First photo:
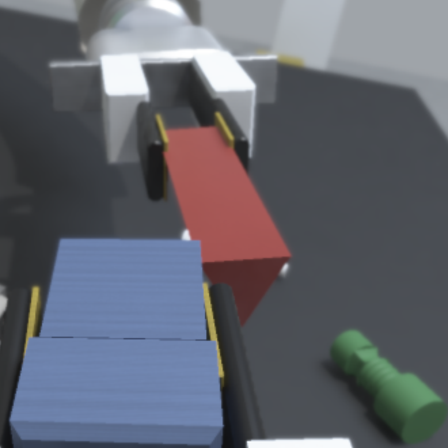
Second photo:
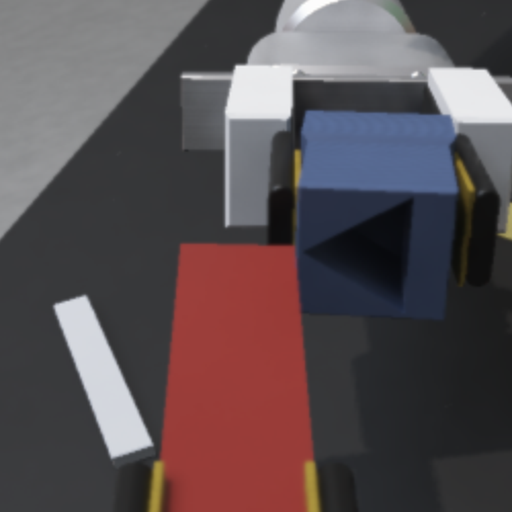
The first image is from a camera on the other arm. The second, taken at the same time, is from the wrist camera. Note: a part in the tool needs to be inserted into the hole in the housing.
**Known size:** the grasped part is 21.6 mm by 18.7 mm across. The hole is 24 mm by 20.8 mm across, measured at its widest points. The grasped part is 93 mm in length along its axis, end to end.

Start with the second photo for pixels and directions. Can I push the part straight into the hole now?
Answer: Not yet. Tilt the part's tail end 7.0° left and 5.8° to the near side, pivoting on its tip. Turn it 31.6° counterclockwise, as seen from its tail end. Move the part 25 mm right and 6 mm to the near side. Then slide it straight in.
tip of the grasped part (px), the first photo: (243, 283)
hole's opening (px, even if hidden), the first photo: (130, 287)
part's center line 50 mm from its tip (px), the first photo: (209, 196)
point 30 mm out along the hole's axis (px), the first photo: (135, 216)
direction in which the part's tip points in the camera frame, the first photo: [0.05, 0.46, -0.89]
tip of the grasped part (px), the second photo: (236, 274)
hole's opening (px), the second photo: (372, 254)
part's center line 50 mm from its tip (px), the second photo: (236, 423)
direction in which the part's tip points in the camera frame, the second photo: [0.00, -0.58, 0.81]
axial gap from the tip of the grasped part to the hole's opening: 6 mm
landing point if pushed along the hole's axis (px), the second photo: (240, 263)
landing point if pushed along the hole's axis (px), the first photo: (245, 298)
